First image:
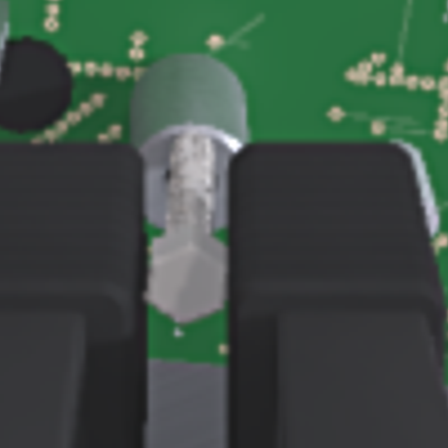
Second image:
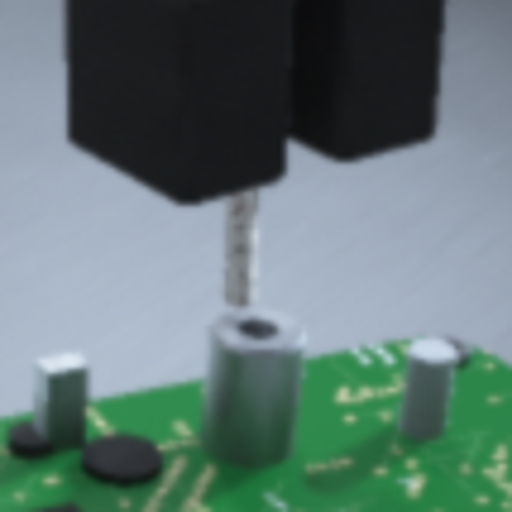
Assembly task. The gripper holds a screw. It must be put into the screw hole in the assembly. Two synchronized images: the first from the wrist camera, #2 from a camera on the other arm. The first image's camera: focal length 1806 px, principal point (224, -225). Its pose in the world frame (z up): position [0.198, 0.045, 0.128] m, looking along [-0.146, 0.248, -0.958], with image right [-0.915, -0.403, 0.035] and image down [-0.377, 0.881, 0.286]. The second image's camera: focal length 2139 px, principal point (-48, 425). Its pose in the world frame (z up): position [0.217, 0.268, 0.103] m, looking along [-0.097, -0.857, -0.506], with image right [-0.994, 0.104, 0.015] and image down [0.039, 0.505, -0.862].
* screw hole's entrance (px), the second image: (258, 328)
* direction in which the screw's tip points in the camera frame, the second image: [0.04, 0.87, 0.49]

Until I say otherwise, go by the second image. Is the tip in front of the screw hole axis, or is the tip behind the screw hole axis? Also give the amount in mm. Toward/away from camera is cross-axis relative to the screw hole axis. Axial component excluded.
behind, 2.6 mm

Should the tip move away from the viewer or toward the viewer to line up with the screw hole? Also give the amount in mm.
toward, 2.6 mm

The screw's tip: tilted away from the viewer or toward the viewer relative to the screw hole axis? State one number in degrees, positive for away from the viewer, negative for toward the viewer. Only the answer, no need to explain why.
-1

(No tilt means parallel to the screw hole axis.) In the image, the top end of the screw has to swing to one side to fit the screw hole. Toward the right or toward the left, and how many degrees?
Toward the right, 3°

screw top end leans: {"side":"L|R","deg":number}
{"side":"L","deg":3}
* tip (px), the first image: (192, 150)
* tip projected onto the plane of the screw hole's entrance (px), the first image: (192, 141)
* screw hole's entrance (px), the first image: (190, 183)
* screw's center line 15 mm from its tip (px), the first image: (188, 259)
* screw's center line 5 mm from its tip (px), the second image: (240, 251)
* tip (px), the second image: (239, 301)
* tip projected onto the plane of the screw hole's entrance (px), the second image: (238, 313)
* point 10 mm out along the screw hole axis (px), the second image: (268, 227)
